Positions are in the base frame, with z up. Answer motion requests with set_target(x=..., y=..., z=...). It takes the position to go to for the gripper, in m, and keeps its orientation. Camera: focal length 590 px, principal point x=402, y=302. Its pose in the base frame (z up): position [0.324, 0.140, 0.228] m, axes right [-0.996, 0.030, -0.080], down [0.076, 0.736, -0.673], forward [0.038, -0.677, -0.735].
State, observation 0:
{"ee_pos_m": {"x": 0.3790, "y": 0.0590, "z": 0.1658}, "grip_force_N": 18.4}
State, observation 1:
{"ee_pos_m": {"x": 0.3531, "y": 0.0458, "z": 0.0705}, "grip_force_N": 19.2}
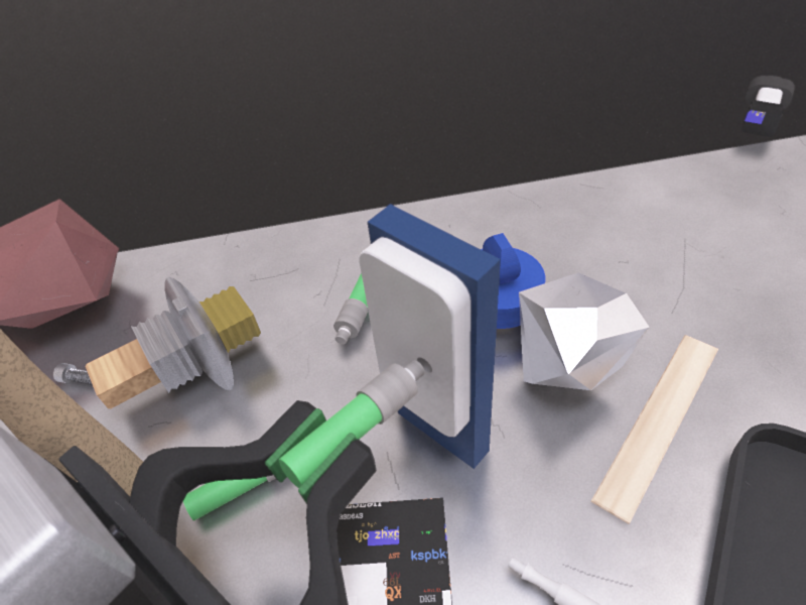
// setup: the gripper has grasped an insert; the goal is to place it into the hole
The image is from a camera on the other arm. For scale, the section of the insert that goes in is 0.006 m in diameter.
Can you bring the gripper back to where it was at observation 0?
set_target(x=0.3790, y=0.0590, z=0.1658)
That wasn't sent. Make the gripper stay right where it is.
set_target(x=0.3531, y=0.0458, z=0.0705)
